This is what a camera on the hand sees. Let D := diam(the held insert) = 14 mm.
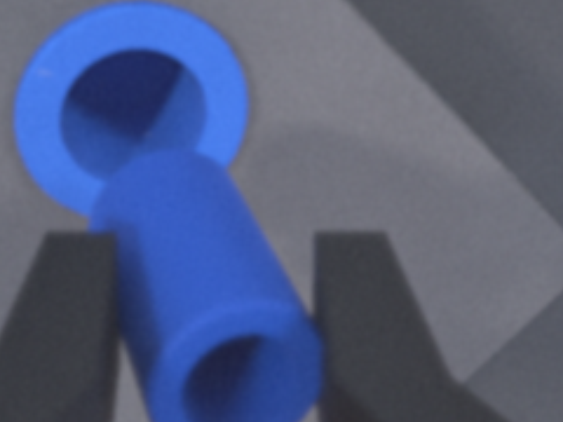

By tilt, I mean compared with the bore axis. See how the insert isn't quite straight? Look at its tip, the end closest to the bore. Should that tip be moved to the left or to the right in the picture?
Right

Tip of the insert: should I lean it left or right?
Right.

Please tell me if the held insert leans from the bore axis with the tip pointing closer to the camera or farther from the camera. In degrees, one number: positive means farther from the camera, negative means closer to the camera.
-5

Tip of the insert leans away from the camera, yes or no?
No

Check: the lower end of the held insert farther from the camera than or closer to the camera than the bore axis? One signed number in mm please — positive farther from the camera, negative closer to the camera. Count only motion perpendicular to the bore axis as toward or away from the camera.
2.8

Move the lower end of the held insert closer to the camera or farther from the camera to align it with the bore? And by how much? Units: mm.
closer, 2.8 mm

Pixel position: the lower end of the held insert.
(164, 218)

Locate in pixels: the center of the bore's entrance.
(134, 117)

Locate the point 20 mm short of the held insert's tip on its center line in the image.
(231, 367)

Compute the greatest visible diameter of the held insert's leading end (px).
157 px

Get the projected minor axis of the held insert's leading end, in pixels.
128 px

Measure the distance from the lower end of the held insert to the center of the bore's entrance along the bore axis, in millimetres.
15.5 mm

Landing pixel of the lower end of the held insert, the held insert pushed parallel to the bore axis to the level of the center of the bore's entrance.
(141, 140)

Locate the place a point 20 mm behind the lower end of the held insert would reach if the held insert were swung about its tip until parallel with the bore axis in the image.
(206, 357)
